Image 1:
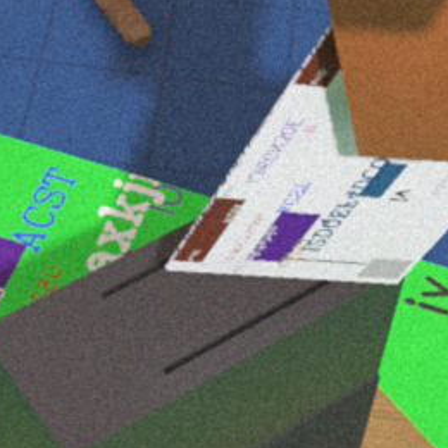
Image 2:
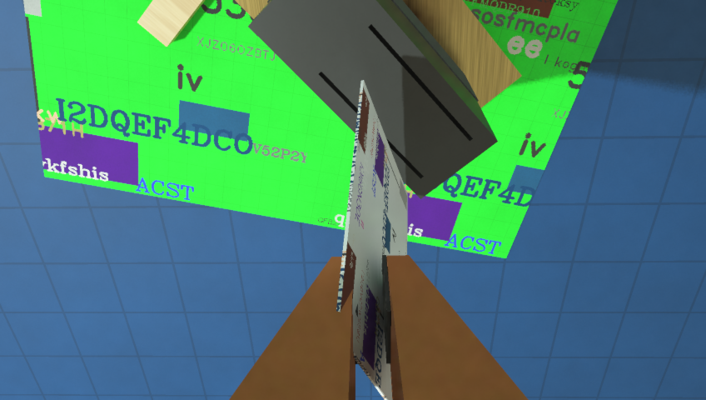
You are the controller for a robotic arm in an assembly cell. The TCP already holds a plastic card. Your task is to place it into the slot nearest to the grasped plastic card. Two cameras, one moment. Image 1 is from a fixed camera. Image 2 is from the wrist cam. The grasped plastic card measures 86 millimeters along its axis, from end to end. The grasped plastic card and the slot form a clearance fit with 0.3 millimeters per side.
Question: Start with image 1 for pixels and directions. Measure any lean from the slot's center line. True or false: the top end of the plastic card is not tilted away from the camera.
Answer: True
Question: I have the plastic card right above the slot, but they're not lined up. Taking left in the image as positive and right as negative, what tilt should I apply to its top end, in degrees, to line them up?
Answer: 18°
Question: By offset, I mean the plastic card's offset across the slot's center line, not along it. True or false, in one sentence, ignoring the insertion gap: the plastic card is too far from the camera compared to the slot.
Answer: True, it is too far from the camera.
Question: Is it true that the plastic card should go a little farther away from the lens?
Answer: No
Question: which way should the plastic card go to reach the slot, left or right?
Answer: left
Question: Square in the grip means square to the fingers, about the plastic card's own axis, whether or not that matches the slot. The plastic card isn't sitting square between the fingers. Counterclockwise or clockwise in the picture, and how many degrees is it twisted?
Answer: Counterclockwise, 17°
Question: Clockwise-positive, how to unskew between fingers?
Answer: +17°
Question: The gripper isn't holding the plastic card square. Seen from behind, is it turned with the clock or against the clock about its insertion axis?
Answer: It's turned against the clock.
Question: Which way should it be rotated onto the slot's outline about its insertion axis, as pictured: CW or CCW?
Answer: CCW
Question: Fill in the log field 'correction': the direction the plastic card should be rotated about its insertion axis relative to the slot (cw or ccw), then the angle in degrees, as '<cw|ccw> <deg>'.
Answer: ccw 25
